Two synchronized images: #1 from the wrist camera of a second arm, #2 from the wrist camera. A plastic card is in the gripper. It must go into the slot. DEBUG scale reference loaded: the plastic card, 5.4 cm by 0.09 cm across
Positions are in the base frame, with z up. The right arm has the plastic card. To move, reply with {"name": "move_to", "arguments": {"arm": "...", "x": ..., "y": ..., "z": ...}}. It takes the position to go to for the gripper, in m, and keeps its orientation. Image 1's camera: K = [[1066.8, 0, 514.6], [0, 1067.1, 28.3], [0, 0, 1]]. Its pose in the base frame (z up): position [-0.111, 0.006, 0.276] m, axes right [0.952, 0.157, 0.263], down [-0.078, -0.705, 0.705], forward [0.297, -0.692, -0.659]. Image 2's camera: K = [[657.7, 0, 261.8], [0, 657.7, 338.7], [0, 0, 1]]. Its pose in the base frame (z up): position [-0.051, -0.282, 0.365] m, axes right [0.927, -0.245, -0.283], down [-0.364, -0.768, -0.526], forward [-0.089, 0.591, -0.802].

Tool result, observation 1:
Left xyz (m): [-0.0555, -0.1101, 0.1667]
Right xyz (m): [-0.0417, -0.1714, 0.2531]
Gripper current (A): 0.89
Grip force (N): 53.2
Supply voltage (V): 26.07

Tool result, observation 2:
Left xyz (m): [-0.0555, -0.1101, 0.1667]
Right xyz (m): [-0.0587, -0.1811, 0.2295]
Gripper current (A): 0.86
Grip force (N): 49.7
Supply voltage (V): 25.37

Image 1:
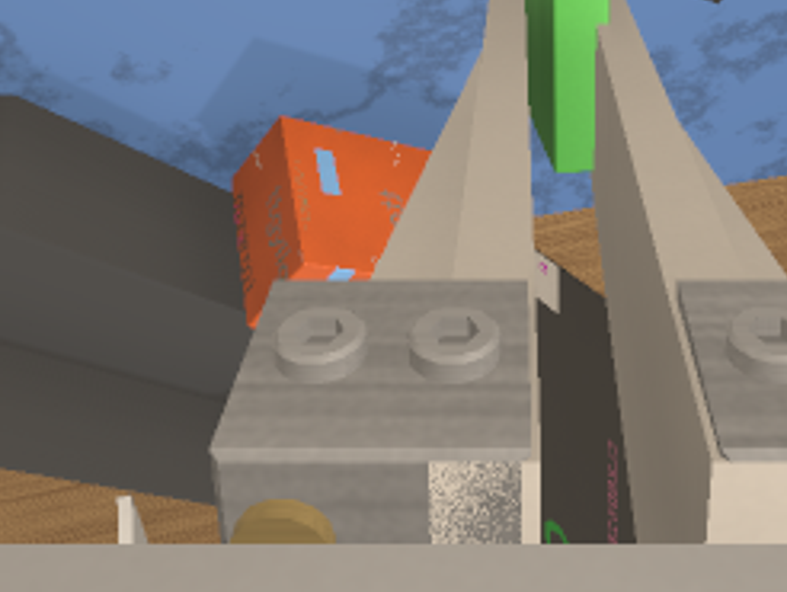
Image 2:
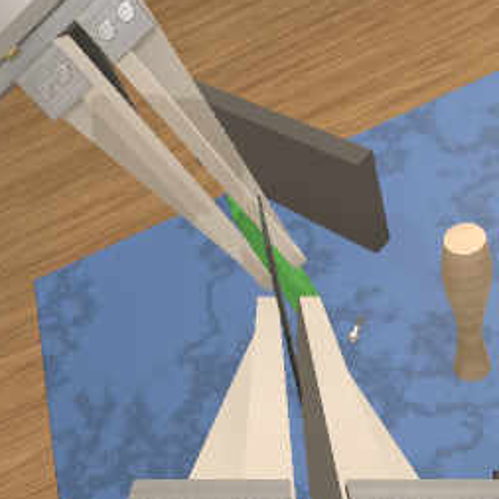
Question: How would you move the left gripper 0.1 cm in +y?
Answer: {"name": "move_to", "arguments": {"arm": "left", "x": -0.0555, "y": -0.1091, "z": 0.1667}}
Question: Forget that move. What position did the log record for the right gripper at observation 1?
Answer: [-0.0417, -0.1714, 0.2531]
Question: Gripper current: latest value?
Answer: 0.86 A
